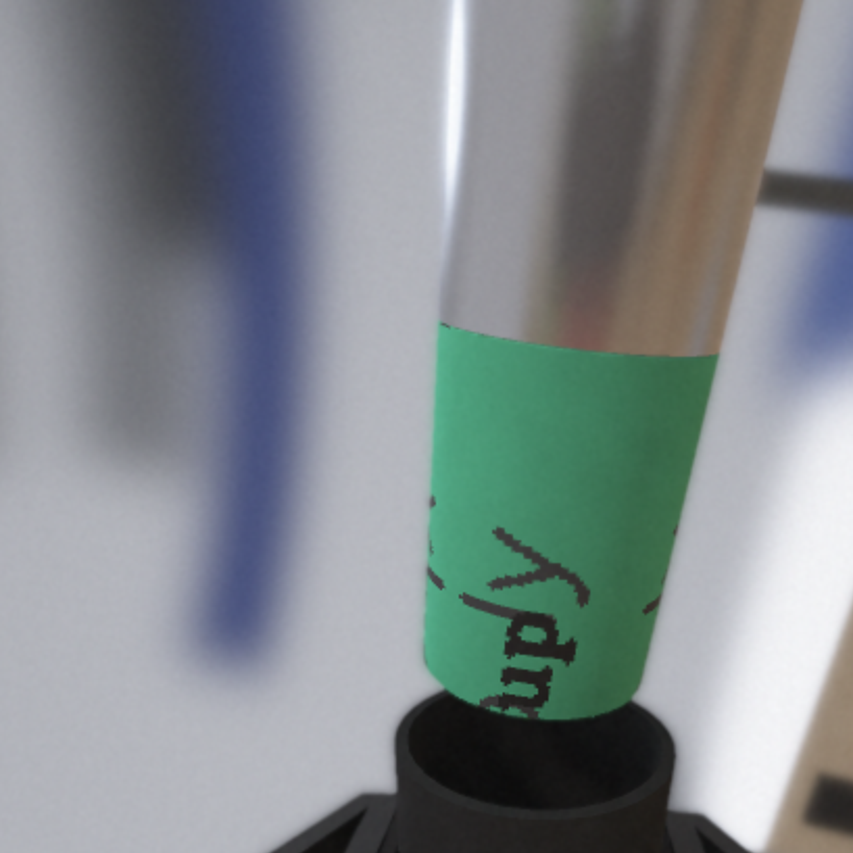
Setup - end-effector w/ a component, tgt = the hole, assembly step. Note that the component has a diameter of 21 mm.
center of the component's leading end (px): [532, 663]
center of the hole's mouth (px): [534, 736]
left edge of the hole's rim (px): [409, 729]
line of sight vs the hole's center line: 60 degrees

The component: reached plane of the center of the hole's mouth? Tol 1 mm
no
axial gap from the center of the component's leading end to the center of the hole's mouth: 5 mm
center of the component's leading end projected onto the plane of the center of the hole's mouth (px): [529, 710]

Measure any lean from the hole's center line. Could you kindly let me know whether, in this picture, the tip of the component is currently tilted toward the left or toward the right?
The tip is tilted toward the left.

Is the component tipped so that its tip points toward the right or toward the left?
Its tip points toward the left.

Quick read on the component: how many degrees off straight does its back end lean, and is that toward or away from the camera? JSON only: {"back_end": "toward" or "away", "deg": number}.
{"back_end": "toward", "deg": 3}

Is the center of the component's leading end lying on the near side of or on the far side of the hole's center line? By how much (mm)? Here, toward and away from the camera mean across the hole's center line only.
far side, 5 mm

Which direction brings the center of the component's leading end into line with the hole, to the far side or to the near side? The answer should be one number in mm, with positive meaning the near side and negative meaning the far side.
5

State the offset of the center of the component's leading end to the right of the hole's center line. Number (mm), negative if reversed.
-1
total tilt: 6 degrees
